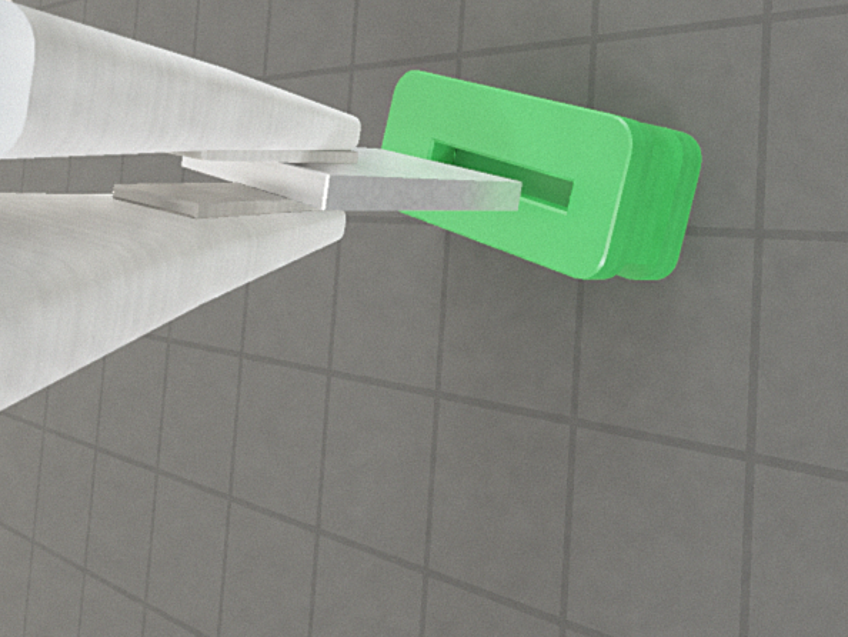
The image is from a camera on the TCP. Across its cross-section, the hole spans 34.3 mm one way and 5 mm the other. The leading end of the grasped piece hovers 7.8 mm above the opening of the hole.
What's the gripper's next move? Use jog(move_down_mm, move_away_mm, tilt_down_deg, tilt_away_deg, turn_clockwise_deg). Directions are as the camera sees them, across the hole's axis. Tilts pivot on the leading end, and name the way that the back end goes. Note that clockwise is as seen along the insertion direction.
jog(-1.8, -3.9, -4, 2, 3)

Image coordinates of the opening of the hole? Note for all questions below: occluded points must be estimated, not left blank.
[494, 173]

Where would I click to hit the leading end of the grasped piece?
[446, 178]

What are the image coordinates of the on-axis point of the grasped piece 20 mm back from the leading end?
[355, 174]

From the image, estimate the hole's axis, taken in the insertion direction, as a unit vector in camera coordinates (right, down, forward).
[0.63, 0.10, 0.77]

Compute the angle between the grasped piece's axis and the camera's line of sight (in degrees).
44.2

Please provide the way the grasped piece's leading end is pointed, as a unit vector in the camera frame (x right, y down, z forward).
[0.61, 0.03, 0.79]

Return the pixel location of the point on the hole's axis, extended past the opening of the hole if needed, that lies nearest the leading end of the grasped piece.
[463, 169]

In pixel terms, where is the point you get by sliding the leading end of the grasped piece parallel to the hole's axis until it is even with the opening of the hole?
[477, 182]
